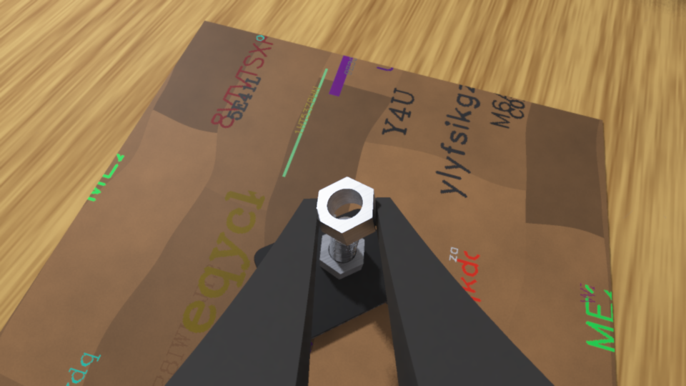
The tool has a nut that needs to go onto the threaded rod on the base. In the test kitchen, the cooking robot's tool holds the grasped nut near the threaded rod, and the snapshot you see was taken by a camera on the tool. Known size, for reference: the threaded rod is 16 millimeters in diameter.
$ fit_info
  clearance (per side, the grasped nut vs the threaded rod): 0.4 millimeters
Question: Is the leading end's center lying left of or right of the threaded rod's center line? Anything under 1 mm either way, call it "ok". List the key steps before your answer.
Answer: Leading end at (349, 218), threaded rod at (346, 230)
Gap along the axis ≈ 15.1 mm
Pushed straight on, it lands at (347, 229)
Its miss has a component of 1.0 px right
Scale that way ≈ 1.93 px/mm
Offset = 1.0 / 1.93 = 0.5 mm
Final answer: ok
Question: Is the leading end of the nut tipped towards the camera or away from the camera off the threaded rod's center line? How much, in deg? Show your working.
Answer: Leading end at (349, 218)
10 mm back along its center line: (346, 207)
If it were straight, that would be at (351, 209)
The difference has a component of 1.4 px away from the camera
At about 1.97 px/mm, that's 1.4 / 1.97 = 0.7 mm
Its rear end leans asin(0.7 / 10) = 4° that way, so its leading end points towards the camera
Final answer: Towards, 4°
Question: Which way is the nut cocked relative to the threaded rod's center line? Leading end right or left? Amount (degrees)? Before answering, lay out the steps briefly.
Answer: Leading end at (349, 218)
10 mm back along its center line: (346, 207)
If it were straight, that would be at (351, 209)
The difference has a component of 5.6 px left
At about 2.17 px/mm, that's 5.6 / 2.17 = 2.6 mm
Its rear end leans asin(2.6 / 10) = 15° that way, so its leading end points right
Final answer: Right, 15°
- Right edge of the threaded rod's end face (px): (359, 232)
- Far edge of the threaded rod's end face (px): (348, 217)
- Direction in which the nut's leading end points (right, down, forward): [0.18, 0.54, 0.82]
